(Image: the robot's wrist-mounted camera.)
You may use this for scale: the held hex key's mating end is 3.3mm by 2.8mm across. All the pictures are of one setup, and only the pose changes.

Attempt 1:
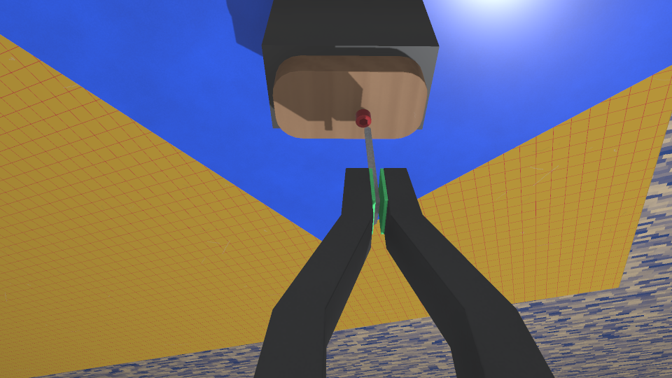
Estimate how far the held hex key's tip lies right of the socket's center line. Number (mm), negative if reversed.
1

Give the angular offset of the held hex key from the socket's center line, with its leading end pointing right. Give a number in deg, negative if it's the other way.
-1

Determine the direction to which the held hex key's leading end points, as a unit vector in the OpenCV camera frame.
[-0.04, -0.79, 0.61]

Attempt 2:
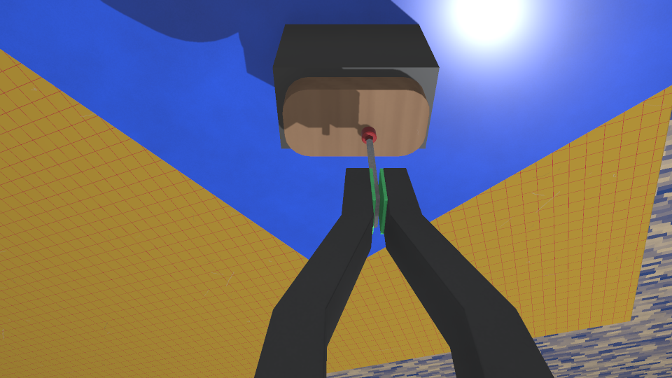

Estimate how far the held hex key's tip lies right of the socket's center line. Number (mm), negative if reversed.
0

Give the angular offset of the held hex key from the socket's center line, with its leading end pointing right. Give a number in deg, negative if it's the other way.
0

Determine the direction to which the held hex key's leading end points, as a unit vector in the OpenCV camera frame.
[0.00, -0.65, 0.76]
